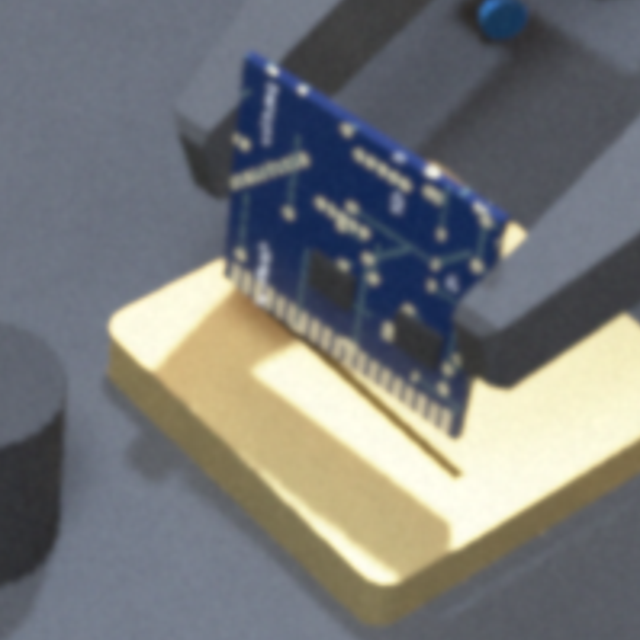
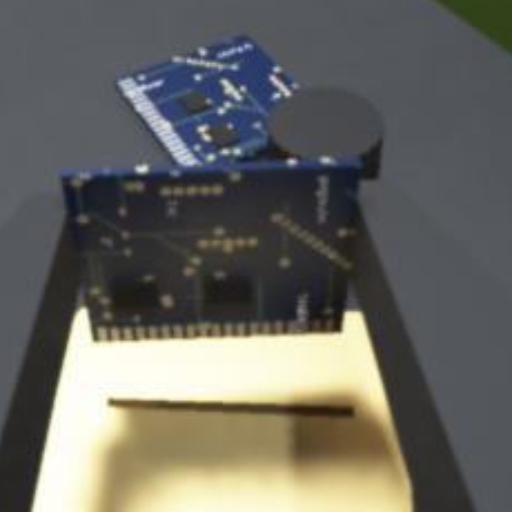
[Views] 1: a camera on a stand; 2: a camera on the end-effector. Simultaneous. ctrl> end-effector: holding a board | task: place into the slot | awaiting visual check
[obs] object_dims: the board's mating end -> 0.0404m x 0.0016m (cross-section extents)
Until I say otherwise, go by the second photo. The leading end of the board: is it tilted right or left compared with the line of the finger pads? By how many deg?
0 deg

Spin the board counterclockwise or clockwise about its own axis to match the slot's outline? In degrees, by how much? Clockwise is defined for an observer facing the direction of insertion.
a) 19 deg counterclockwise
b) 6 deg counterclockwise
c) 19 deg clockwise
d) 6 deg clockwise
d

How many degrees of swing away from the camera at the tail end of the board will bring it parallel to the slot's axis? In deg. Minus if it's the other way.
0

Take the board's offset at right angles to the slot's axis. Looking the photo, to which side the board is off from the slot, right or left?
Left

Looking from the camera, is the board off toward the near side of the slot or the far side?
Far side
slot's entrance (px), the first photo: (355, 383)
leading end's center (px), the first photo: (339, 355)
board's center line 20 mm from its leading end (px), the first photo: (356, 239)
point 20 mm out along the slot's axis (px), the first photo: (375, 275)
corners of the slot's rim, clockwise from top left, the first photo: (250, 298), (262, 292), (466, 474), (454, 481)
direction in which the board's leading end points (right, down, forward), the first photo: [0.00, 0.64, 0.77]
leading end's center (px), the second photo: (217, 335)
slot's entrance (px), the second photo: (228, 407)
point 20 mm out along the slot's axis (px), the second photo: (224, 331)
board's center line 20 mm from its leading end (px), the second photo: (214, 251)
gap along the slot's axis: 10.7 mm
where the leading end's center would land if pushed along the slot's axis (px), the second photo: (220, 375)
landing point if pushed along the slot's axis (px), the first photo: (329, 412)

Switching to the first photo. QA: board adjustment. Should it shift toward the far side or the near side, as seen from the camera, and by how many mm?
Far side, 6.0 mm

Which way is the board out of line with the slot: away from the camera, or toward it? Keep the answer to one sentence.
It is out of line toward the camera.
